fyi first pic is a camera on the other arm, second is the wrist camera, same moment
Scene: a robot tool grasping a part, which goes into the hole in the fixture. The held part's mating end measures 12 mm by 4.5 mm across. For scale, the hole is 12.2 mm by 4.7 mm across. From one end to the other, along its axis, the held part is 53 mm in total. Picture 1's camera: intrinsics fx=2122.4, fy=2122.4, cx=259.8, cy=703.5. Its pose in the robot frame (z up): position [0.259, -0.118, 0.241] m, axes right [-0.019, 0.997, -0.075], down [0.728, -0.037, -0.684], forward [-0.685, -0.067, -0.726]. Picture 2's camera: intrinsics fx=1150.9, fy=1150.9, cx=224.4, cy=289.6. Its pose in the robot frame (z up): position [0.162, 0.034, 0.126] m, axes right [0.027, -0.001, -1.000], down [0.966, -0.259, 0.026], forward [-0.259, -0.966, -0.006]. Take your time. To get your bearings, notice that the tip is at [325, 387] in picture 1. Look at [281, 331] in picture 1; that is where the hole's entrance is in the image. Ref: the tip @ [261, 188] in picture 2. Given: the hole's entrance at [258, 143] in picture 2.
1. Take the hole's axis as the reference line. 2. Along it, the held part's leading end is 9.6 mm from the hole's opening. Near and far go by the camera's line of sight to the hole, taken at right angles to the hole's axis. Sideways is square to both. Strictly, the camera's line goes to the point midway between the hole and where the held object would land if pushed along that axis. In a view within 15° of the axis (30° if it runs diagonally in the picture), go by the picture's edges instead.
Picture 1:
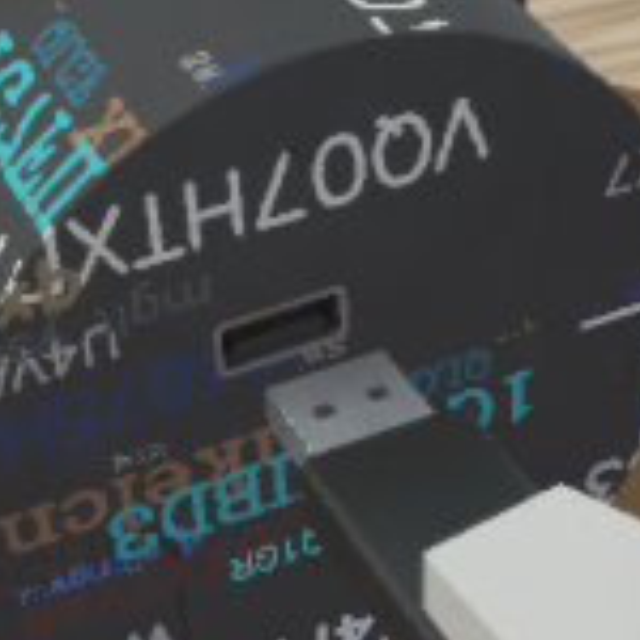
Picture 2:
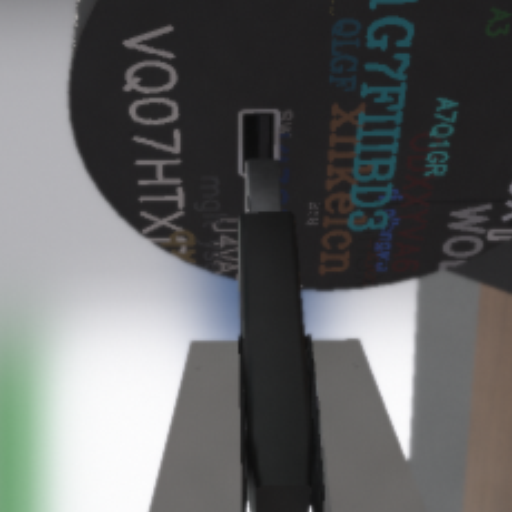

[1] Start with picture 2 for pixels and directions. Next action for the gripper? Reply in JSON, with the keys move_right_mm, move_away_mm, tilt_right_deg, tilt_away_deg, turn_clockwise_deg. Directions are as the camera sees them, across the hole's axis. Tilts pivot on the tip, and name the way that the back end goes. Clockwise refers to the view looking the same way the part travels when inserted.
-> {"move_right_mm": 0.0, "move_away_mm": 0.1, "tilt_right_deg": 0, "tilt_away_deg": 0, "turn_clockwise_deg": 0}
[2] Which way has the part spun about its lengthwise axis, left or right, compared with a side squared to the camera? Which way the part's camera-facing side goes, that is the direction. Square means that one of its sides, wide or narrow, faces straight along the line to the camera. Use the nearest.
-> right
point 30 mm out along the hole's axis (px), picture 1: [426, 518]
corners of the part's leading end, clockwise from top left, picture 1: [263, 388], [383, 347], [385, 386], [267, 426]
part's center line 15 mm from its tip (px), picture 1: [398, 481]
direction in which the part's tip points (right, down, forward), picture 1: [-0.40, -0.65, 0.65]
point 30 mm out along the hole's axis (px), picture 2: [268, 296]
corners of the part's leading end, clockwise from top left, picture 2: [246, 158], [278, 157], [276, 216], [246, 217]
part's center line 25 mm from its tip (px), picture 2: [270, 323]
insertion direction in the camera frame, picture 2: [-0.02, -0.76, 0.64]
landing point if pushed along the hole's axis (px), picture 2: [258, 143]
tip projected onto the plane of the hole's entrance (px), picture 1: [282, 331]
